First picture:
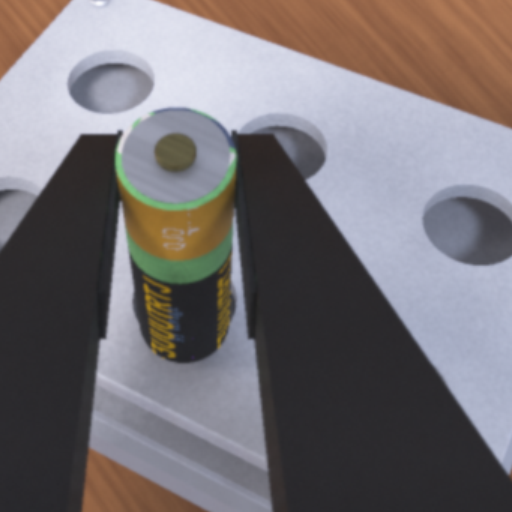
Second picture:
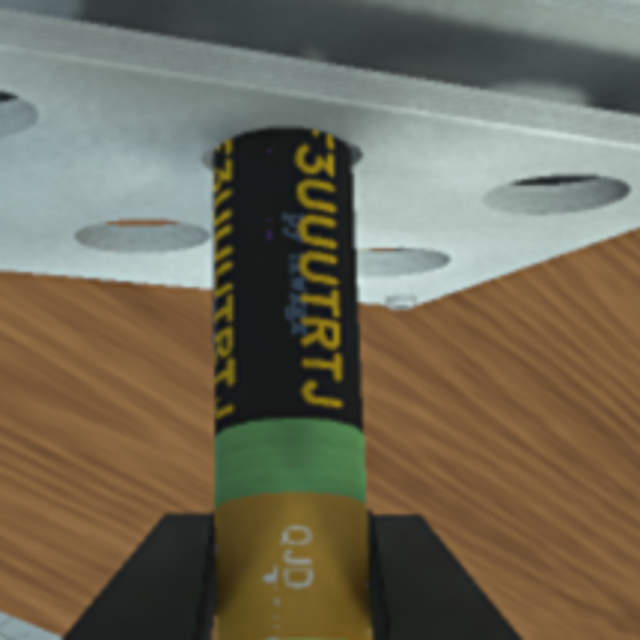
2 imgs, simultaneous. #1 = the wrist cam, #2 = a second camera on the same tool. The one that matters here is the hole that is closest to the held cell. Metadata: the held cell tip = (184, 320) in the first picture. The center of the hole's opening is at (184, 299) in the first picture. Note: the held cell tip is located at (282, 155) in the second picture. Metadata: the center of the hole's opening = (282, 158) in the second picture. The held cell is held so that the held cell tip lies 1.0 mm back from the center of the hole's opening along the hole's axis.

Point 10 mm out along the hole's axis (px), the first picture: (183, 264)
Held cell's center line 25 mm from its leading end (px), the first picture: (180, 250)
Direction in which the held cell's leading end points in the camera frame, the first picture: [0.03, 0.54, 0.84]
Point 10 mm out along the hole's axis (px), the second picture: (284, 251)
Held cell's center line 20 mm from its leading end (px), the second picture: (286, 342)
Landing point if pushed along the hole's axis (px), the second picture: (281, 145)
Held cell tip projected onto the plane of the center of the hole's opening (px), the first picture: (184, 324)
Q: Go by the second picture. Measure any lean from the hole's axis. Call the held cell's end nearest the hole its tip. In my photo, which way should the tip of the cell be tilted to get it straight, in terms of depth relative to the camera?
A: Toward the camera
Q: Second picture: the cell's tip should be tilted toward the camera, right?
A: yes
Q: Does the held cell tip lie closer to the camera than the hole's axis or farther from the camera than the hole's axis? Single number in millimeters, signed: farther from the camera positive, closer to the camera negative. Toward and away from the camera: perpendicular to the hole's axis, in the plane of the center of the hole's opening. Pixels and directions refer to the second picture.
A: -5
